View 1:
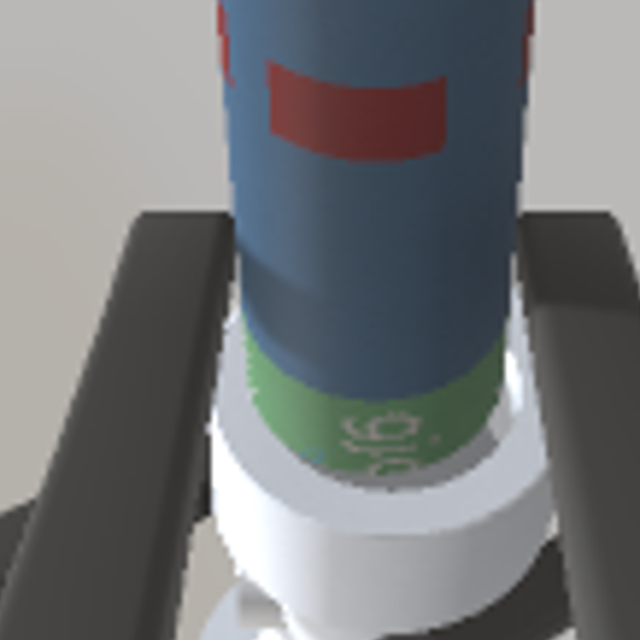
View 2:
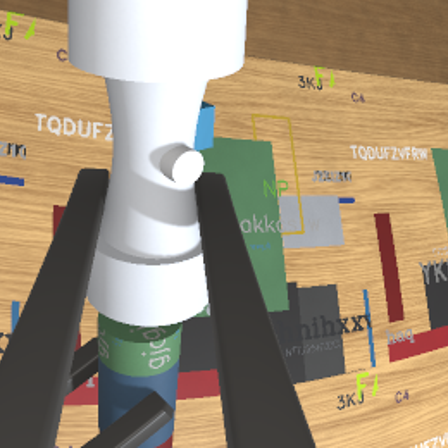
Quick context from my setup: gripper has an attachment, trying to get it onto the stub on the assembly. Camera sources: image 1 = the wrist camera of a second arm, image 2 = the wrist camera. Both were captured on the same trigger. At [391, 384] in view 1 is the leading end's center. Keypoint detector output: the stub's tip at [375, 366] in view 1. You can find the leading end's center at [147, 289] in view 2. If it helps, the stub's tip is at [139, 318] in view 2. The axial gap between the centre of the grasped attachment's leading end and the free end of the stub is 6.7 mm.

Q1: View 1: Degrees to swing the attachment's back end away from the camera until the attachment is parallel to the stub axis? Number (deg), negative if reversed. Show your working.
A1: Leading end at [391, 384]
30 mm back along its center line: [378, 564]
If it were straight, that would be at [389, 557]
The difference has a component of 7.2 px towards the camera
At about 9.71 px/mm, that's 7.2 / 9.71 = 0.7 mm
Its back end leans asin(0.7 / 30) = 1° that way, so its leading end points away from the camera
=> 1
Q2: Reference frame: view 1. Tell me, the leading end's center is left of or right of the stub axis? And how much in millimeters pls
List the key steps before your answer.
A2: Leading end at [391, 384], stub at [375, 366]
Gap along the axis ≈ 6.7 mm
Pushed straight on, it lands at [391, 337]
Its miss has a component of 15.6 px right
Scale that way ≈ 13.64 px/mm
Offset = 15.6 / 13.64 = 1.1 mm
=> 1.1 mm right
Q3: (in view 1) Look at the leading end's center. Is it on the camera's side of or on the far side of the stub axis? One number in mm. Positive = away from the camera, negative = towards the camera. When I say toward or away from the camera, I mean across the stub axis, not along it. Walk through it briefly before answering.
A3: View 1: leading end at [391, 384], stub at [375, 366]
View 2: leading end at [147, 289], stub at [139, 318]
Let g be the gap along the axis, d the offset away from view 1's camera, and s the offset to the right in view 1
s ≈ 1.1 mm
In view 1 it looks 1.4 mm out along the axis: 0.54 g - 0.84 d + 0.01 s = 1.4
In view 2 it looks 6.8 mm out along the axis: 0.8 g + 0.33 d + 0.5 s = 6.8
Solving: g = 6.7 mm, d = 2.7 mm
=> 2.7
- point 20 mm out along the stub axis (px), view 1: [375, 494]
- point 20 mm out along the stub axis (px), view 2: [142, 245]
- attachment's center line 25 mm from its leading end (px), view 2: [151, 194]
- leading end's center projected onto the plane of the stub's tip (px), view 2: [147, 312]
